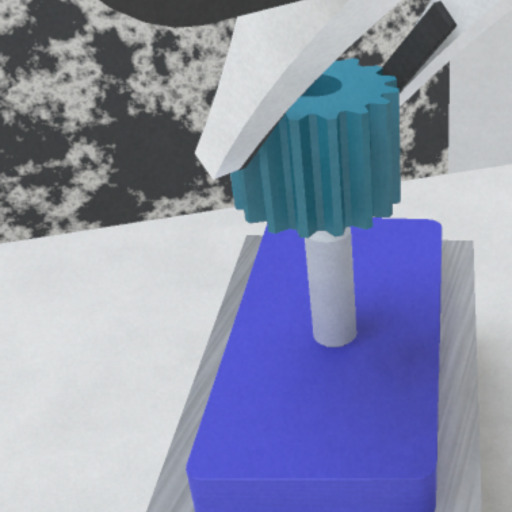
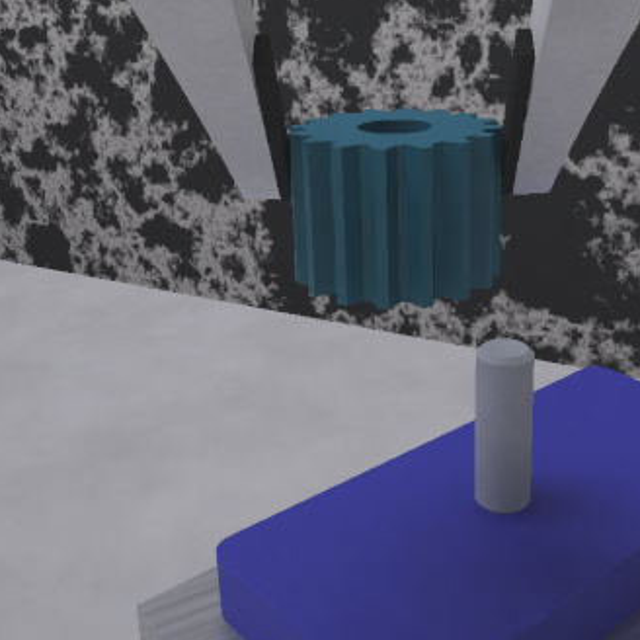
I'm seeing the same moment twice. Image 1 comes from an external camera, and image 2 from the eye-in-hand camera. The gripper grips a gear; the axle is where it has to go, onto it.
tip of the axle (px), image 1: [327, 226]
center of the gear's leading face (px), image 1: [319, 196]
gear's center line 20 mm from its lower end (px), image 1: [312, 103]
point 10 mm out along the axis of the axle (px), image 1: [324, 189]
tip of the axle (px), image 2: [504, 348]
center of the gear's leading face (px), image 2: [397, 270]
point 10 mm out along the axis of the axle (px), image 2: [505, 299]
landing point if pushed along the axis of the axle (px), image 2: [400, 403]
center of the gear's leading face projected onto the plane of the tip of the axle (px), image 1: [326, 293]
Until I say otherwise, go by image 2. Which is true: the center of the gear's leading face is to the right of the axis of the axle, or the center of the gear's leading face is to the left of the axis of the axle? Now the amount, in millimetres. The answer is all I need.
left, 18.9 mm
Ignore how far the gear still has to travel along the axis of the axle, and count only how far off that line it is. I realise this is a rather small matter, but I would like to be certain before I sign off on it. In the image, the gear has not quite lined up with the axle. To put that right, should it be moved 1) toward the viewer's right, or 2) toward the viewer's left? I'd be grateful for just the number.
1
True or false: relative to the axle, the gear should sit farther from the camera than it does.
True
